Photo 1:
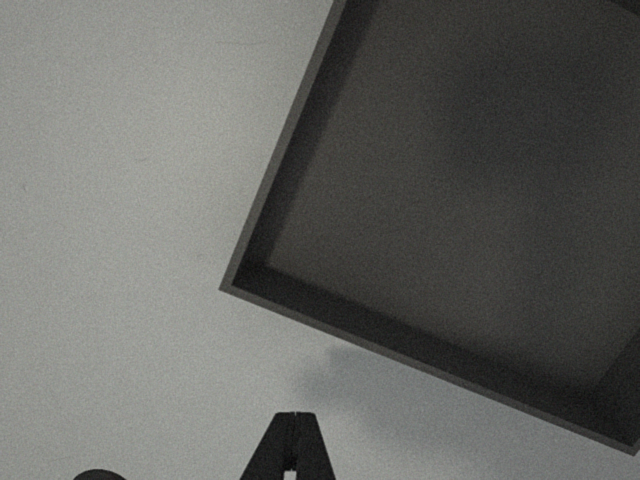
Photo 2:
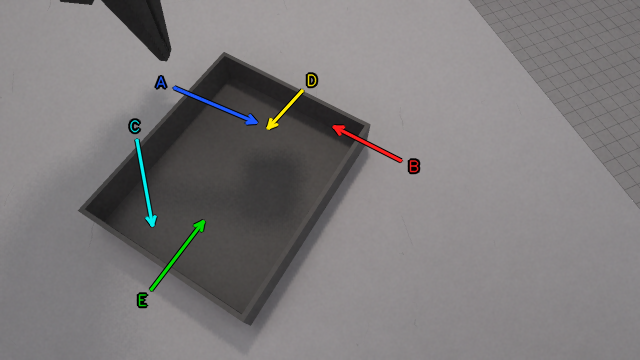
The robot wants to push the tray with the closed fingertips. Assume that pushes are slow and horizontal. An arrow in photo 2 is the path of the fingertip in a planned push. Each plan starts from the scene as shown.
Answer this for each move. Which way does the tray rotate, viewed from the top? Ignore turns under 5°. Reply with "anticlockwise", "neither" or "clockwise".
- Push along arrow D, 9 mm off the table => neither
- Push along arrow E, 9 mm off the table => neither
